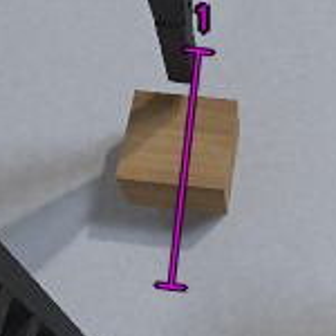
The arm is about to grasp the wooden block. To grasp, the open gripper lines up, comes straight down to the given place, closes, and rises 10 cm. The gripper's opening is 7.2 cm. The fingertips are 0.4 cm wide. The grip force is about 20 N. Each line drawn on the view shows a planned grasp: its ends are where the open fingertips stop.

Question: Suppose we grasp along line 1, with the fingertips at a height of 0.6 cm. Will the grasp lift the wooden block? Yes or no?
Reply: Yes
